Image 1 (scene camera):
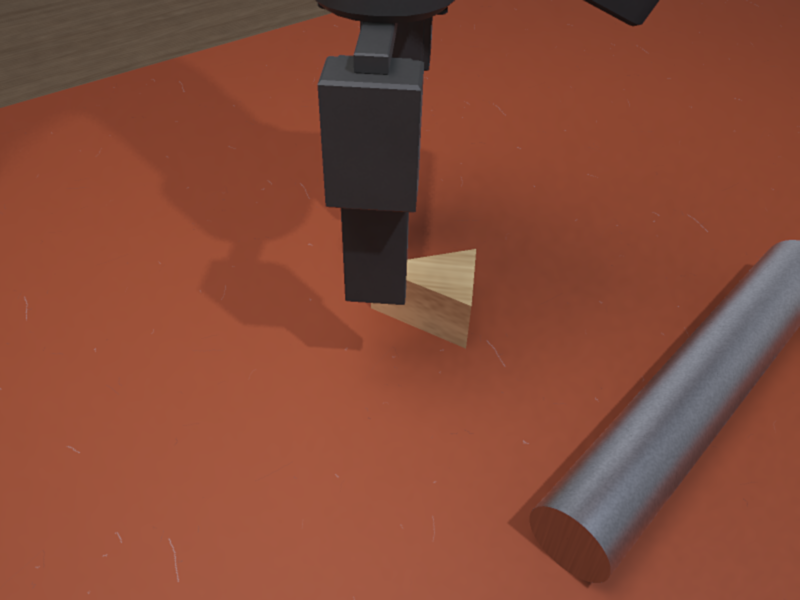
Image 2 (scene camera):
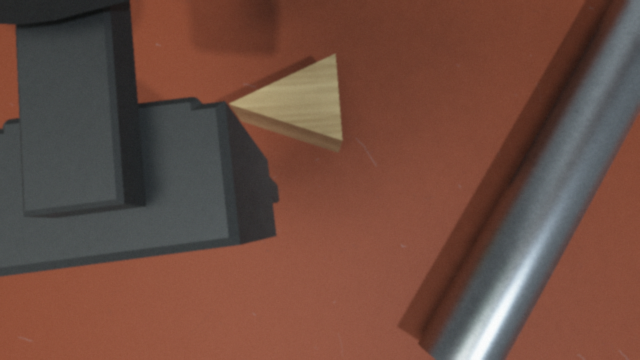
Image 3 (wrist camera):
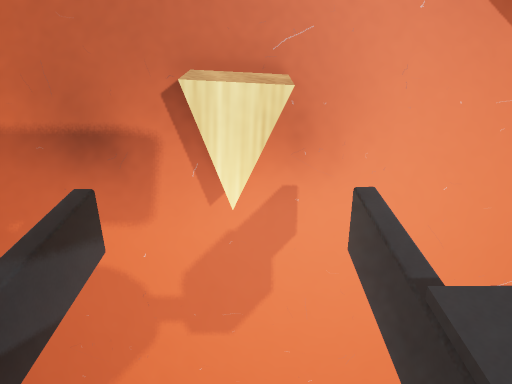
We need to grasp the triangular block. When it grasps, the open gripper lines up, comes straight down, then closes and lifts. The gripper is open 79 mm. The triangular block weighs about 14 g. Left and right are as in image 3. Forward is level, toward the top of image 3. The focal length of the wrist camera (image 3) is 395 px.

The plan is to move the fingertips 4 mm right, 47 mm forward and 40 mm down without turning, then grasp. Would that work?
Yes.

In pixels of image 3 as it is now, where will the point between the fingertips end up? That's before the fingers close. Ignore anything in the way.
(240, 55)
